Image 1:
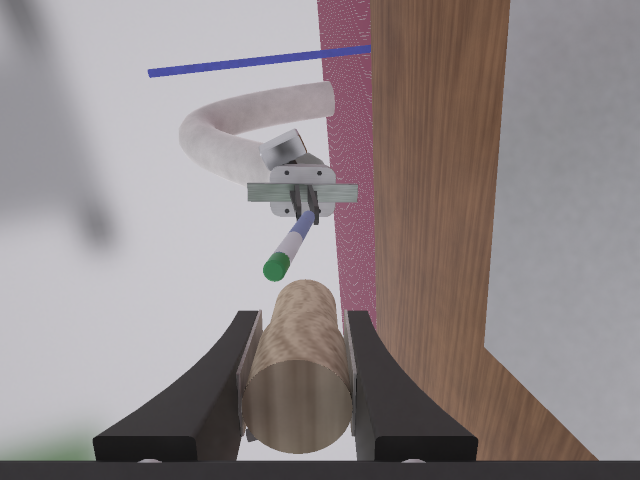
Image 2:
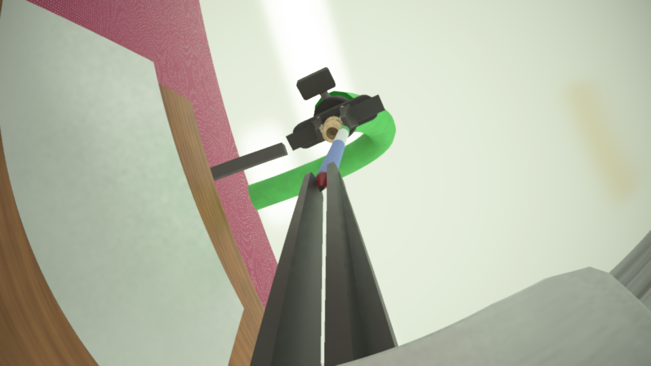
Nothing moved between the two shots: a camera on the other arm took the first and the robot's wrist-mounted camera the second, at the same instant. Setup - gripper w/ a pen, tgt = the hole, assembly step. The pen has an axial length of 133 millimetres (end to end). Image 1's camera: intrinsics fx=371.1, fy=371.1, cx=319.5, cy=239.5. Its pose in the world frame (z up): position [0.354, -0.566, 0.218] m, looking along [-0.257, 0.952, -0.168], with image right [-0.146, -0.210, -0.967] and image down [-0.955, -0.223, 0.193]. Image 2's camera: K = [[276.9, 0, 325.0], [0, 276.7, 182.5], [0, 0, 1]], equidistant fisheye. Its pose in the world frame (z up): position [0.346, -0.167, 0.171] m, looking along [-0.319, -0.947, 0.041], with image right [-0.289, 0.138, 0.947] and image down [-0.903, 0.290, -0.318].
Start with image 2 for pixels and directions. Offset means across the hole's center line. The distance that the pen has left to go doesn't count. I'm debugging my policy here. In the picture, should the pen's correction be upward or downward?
Downward
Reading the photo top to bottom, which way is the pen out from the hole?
Toward the top
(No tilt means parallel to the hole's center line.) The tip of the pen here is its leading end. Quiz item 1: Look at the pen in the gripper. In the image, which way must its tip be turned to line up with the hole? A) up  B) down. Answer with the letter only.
B
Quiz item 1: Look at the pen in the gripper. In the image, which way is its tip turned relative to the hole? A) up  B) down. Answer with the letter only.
A
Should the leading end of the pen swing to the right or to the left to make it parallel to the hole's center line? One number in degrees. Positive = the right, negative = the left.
-4.7
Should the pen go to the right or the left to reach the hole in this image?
The left
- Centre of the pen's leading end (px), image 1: (273, 271)
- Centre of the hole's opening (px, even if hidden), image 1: (305, 307)
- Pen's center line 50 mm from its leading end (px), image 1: (293, 241)
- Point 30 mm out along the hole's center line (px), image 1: (308, 276)
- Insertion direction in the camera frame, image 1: [0.00, 0.26, -0.97]
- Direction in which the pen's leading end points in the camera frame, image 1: [-0.09, 0.25, -0.96]
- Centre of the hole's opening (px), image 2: (332, 133)
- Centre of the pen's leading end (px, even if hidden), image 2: (344, 130)
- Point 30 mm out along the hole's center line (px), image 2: (330, 139)
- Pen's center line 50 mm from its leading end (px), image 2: (338, 144)
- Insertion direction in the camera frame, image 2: [0.07, -0.35, 0.93]
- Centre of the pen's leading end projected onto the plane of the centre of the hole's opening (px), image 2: (344, 125)
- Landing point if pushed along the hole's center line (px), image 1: (263, 301)
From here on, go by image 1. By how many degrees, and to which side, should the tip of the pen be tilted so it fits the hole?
5.3° to the right
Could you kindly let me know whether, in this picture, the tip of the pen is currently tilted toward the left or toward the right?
The tip is tilted toward the left.
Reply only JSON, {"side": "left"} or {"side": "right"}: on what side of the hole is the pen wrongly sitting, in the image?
{"side": "left"}
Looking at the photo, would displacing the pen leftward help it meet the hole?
No
